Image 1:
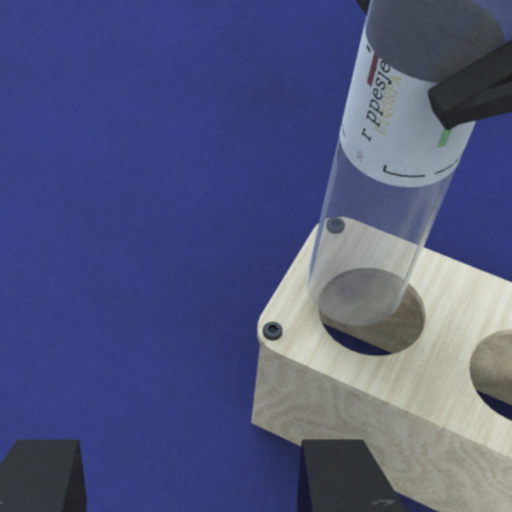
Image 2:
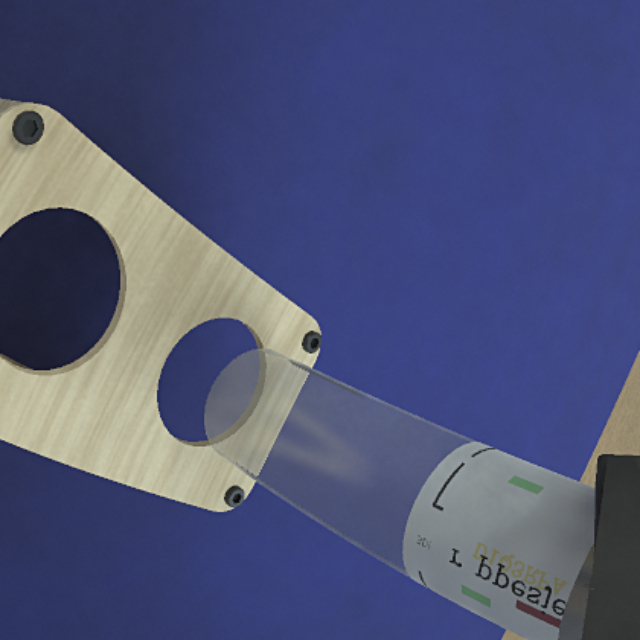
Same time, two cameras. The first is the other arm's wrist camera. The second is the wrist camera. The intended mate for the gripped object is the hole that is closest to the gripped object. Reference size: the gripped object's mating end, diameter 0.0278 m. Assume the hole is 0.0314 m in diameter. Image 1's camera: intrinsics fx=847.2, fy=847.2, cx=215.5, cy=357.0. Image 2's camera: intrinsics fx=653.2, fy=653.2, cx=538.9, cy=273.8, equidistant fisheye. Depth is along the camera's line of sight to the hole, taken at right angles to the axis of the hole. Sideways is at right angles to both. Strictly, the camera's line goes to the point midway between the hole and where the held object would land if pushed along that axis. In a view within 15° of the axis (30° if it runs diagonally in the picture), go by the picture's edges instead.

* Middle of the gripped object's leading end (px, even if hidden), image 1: (353, 286)
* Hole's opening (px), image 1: (371, 310)
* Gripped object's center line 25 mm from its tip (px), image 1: (371, 232)
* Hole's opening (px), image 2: (214, 383)
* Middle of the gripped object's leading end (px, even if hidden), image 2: (251, 405)
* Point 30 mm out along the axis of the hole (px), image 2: (300, 436)
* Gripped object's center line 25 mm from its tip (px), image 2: (324, 447)
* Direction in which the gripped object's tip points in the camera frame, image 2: [-0.86, -0.22, 0.46]
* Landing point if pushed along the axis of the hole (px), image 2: (233, 394)
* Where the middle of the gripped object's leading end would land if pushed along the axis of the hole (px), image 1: (350, 300)
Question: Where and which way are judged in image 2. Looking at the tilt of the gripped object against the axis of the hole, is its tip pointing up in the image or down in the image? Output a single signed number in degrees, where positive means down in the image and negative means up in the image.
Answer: 1
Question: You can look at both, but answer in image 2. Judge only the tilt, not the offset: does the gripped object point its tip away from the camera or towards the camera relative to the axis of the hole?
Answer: Away
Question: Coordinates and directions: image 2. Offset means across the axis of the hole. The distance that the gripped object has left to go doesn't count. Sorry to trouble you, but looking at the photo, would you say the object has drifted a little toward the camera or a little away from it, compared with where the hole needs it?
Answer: away
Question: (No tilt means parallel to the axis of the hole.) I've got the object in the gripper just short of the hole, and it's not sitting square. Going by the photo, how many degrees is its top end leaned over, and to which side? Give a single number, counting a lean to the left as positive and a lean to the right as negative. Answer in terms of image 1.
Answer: -2°
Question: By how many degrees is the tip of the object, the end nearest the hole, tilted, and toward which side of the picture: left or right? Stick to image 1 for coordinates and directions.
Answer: 2° to the left
